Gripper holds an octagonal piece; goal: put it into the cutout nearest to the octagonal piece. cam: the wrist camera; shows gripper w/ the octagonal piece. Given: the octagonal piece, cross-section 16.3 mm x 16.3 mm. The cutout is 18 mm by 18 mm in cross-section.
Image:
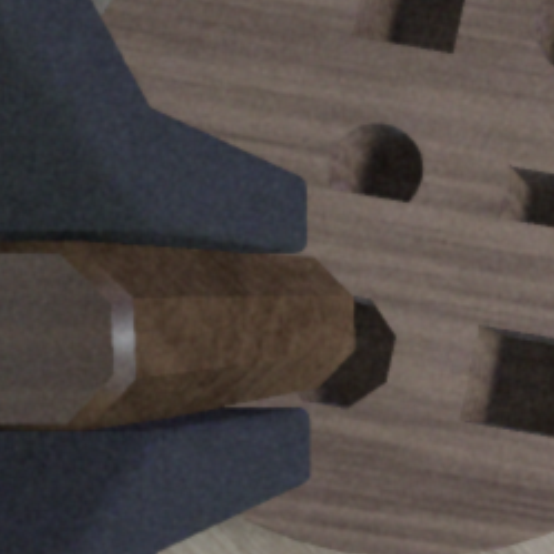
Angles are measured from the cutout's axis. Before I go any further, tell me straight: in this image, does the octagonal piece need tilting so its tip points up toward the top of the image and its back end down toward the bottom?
No
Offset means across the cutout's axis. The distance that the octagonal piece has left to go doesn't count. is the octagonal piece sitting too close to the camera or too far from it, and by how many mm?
too close to the camera, 9.5 mm
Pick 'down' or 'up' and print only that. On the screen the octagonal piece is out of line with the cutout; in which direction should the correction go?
down
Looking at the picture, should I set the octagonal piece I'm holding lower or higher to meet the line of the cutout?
lower
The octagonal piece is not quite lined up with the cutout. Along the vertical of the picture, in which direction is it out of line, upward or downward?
Upward
